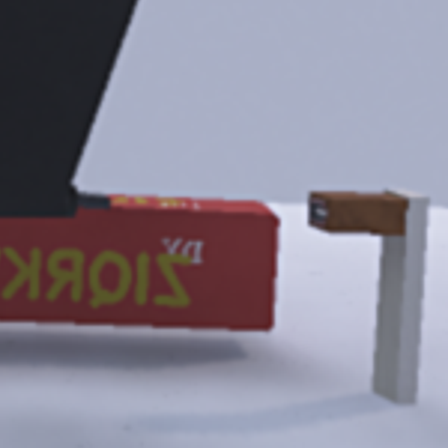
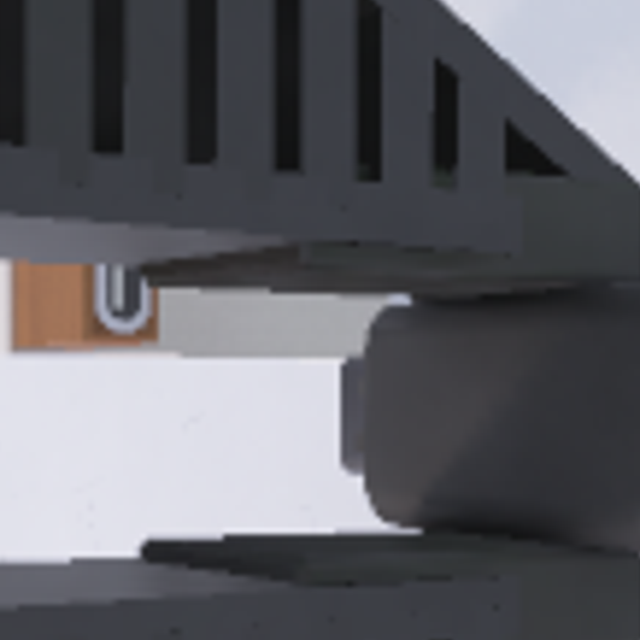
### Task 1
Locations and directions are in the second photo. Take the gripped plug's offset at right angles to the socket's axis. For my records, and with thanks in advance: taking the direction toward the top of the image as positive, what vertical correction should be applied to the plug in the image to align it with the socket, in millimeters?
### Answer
+12.2 mm

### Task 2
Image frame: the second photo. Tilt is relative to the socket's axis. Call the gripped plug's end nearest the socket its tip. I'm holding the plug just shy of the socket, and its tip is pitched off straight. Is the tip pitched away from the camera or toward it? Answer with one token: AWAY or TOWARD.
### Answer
AWAY

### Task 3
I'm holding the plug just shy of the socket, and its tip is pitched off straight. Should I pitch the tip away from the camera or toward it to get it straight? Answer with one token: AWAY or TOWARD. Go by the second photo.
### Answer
TOWARD
